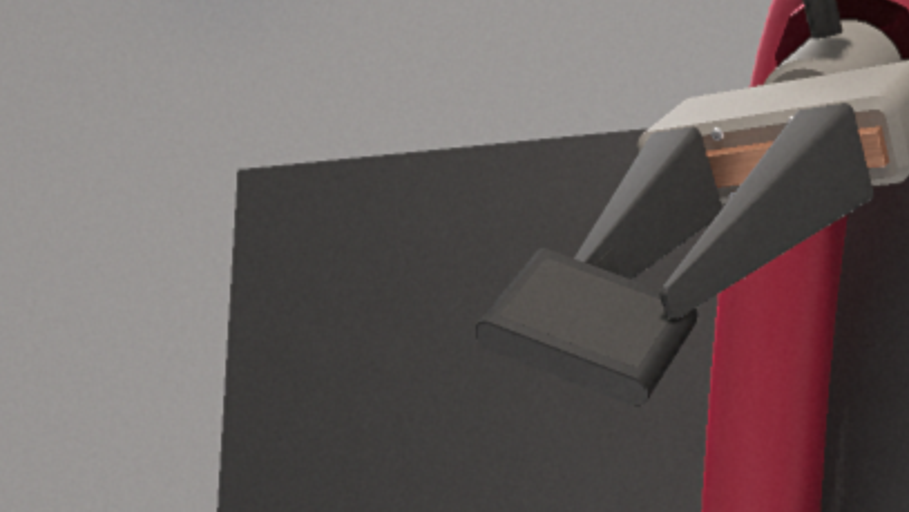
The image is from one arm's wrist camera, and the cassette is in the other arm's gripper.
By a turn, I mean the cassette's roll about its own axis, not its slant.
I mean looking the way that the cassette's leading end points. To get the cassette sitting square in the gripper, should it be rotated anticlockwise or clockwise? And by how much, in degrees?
Clockwise, 30°
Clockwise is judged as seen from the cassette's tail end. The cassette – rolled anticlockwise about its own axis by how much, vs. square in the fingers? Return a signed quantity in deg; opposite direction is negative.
+30
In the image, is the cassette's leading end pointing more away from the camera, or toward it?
Toward
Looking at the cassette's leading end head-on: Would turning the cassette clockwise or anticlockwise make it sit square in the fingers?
Anticlockwise
